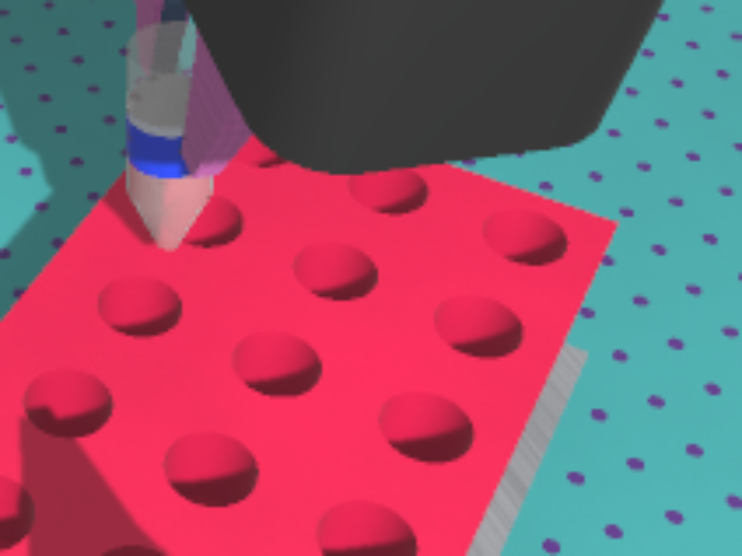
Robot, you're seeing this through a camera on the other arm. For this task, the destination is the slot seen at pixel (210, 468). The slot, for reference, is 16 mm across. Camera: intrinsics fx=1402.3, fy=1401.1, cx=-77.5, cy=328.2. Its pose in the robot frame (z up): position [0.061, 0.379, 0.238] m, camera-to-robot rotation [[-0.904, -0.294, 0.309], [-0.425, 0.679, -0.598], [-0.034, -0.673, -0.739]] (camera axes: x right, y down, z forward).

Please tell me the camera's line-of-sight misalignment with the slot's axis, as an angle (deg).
38°
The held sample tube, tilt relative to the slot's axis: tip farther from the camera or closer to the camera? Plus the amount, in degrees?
closer, 2°
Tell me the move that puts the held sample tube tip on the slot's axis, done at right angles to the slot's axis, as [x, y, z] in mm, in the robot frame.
[-21.5, 38.4, 0.0]
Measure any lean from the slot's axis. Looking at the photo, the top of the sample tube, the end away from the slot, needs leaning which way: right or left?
right
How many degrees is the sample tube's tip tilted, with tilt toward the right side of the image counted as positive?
4°
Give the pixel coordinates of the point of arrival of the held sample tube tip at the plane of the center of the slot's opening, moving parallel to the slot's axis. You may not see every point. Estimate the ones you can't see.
(162, 283)
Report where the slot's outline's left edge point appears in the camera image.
(163, 460)
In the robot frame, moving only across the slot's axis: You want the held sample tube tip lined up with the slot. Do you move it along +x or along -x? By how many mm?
-x, 22 mm
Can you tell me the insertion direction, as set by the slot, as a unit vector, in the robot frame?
[0.00, 0.00, -1.00]
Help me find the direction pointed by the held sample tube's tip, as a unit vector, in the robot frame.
[-0.08, 0.02, -1.00]
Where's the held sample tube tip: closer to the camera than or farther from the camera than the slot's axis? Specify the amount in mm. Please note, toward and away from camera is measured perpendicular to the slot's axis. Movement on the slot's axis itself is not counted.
farther, 42 mm
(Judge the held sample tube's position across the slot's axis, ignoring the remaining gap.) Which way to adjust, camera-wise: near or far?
Near.
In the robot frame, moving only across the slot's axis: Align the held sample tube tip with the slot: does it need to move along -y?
no
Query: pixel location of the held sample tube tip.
(167, 243)
